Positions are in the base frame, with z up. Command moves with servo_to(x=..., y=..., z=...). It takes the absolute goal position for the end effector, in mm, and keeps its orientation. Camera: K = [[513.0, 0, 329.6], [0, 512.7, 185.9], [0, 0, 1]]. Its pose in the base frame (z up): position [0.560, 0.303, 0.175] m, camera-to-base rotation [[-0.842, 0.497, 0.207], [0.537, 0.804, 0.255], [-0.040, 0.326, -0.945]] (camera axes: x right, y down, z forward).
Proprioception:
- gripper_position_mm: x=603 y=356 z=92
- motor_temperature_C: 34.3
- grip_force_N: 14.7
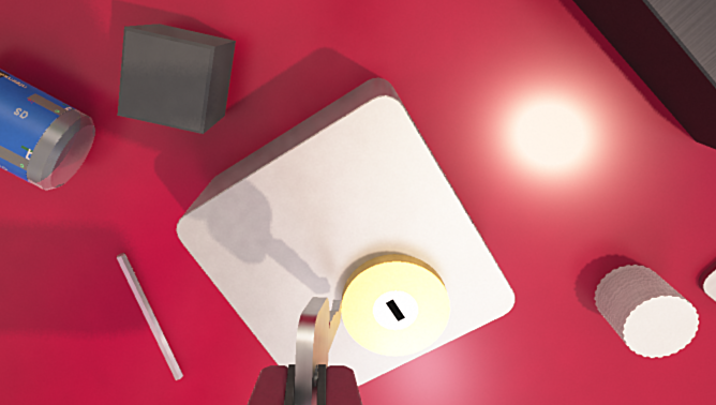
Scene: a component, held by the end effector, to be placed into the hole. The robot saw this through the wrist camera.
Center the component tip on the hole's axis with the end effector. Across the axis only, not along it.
servo_to(x=590, y=367, z=92)
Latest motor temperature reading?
34.3 C
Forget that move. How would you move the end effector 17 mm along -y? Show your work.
Now at x=603 y=356 z=92
Move by x=0 y=-17 z=0
x: 603 + 0 = 603
y: 356 - 17 = 339
z: 92 + 0 = 92
Answer: servo_to(x=603, y=339, z=92)
